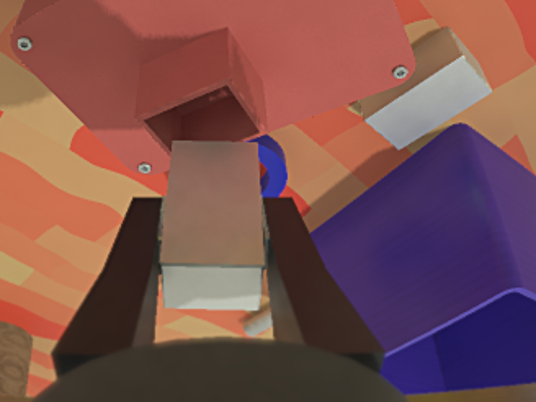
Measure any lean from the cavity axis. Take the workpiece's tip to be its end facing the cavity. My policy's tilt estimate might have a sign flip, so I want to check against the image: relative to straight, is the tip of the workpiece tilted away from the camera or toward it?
The tip is tilted away from the camera.
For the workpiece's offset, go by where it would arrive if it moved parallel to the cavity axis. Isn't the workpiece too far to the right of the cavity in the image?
Yes
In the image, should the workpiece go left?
Yes
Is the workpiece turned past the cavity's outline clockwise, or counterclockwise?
clockwise
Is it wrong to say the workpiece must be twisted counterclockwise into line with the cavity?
No
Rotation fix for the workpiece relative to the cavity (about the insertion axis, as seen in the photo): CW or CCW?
CCW
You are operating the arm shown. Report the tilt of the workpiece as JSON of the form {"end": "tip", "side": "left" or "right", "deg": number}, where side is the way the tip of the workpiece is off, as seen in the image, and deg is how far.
{"end": "tip", "side": "right", "deg": 2}
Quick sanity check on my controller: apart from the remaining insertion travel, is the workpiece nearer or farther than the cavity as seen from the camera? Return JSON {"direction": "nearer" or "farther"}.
{"direction": "farther"}
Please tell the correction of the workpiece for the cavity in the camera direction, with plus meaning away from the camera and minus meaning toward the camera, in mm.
-6 mm
